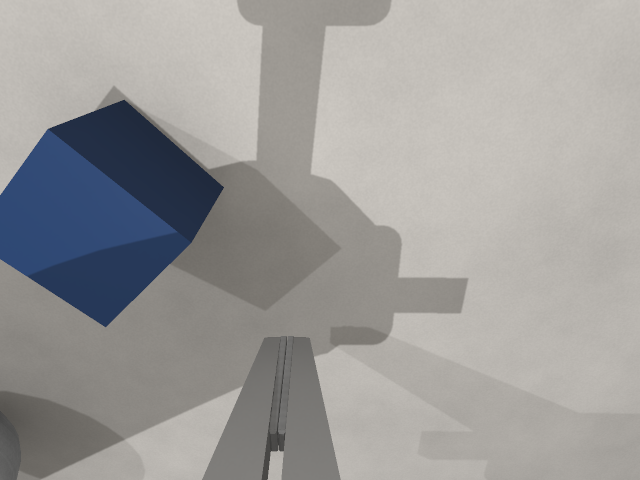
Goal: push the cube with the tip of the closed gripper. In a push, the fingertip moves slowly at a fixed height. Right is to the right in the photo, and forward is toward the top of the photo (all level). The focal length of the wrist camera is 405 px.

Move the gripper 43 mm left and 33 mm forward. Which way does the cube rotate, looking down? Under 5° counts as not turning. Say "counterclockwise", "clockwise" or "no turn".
clockwise
